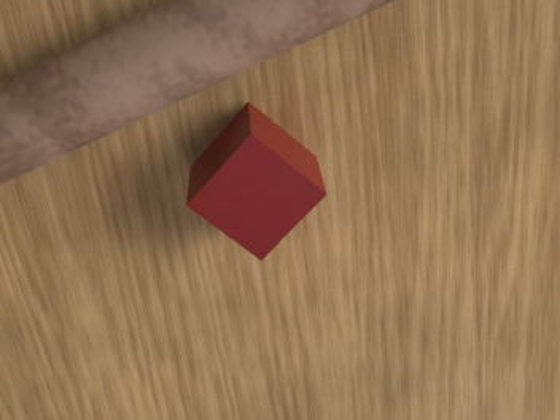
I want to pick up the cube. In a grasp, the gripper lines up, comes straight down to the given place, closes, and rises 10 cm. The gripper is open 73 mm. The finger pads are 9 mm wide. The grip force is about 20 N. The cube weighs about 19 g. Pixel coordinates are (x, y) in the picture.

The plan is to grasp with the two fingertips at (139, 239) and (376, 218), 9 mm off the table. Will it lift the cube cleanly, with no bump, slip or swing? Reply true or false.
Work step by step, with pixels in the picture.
Way in: clear.
The fingers overlap it by 18 mm from their tips.
They meet a corner or a slope.
That's too steep for friction to hold.
Answer: false
